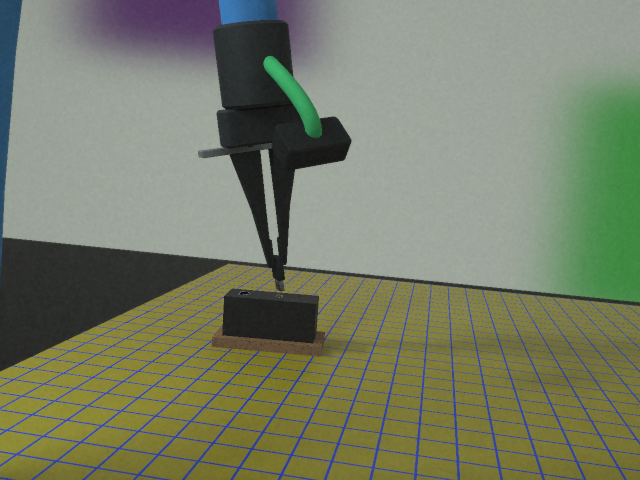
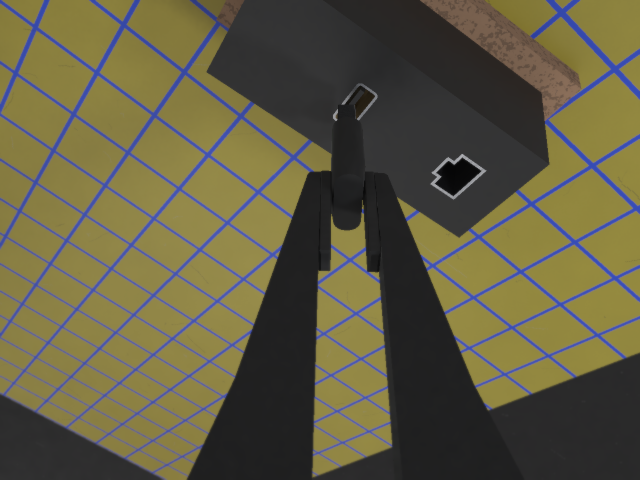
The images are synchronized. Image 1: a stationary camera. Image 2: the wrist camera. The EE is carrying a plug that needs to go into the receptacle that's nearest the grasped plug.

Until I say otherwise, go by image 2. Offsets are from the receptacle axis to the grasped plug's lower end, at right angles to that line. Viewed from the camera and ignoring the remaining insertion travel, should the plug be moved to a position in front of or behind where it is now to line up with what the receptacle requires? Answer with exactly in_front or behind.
in_front

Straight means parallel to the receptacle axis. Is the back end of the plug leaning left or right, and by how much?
Right, 10°

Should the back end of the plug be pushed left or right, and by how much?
Left, 10°

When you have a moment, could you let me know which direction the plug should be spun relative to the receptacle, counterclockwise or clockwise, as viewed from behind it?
Clockwise

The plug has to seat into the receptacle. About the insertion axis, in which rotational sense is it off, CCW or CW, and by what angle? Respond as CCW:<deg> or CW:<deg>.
CCW:31

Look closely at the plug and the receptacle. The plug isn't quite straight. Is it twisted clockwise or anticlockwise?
anticlockwise

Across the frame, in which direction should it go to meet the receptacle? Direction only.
right

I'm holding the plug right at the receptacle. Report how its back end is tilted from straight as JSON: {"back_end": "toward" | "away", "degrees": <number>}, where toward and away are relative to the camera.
{"back_end": "toward", "degrees": 4}
